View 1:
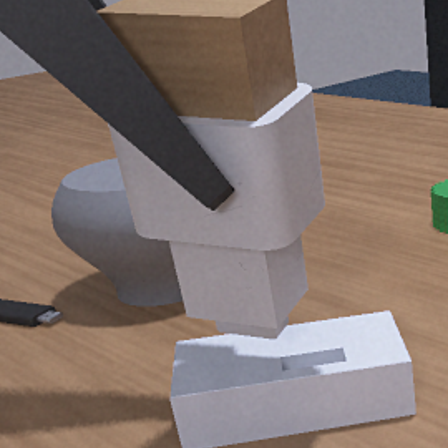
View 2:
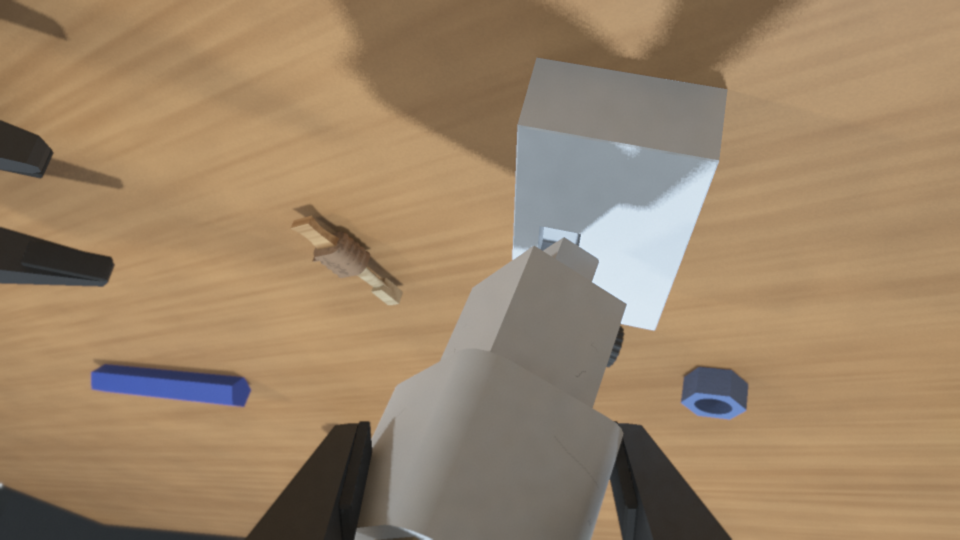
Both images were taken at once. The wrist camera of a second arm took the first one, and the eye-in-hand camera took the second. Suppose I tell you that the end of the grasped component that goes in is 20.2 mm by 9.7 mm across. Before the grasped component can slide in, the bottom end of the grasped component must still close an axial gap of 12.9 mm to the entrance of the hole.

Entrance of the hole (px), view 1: [313, 359]
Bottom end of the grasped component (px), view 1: [253, 328]
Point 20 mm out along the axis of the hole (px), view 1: [304, 301]
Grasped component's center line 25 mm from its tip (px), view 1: [240, 256]
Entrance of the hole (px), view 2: [557, 252]
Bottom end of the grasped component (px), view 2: [558, 261]
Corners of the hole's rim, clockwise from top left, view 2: [539, 226], [581, 234], [573, 277], [535, 270]
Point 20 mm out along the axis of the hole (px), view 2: [541, 321]
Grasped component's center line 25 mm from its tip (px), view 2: [521, 356]
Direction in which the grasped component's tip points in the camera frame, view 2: [0.35, -0.81, 0.47]
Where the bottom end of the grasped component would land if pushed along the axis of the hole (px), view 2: [569, 215]
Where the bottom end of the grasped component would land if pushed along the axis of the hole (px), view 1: [260, 364]

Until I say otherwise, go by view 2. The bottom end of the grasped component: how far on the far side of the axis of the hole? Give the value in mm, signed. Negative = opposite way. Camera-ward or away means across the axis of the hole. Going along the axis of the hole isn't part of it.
-17

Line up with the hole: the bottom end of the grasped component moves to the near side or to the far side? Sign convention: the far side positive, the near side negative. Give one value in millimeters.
17

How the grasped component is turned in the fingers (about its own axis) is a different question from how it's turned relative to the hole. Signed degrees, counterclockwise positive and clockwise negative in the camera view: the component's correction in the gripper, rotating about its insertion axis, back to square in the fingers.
28°

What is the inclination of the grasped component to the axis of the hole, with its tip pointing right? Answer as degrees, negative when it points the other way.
7

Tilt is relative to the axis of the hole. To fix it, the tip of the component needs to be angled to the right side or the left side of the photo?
It needs to be angled to the left side.

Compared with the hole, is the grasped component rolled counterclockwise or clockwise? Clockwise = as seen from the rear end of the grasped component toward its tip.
Clockwise

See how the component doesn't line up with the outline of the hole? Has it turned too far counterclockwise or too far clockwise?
clockwise

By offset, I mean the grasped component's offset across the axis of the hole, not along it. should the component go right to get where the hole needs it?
no

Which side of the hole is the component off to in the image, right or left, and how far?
Right, 1 mm

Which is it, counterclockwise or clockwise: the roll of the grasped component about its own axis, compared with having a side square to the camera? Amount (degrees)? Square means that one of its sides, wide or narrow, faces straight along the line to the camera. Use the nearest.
21 degrees clockwise
